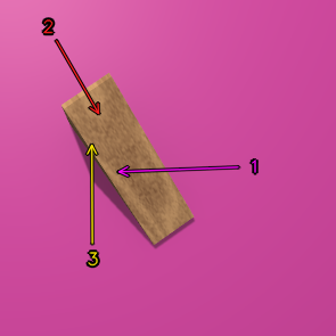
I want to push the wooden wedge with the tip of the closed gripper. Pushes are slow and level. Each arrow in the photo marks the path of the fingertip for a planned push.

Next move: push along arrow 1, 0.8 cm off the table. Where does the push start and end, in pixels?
From [238, 167] to [118, 171]

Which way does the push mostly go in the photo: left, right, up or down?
left

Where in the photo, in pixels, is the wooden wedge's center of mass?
[119, 148]

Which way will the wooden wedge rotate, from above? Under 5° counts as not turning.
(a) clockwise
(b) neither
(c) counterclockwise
a
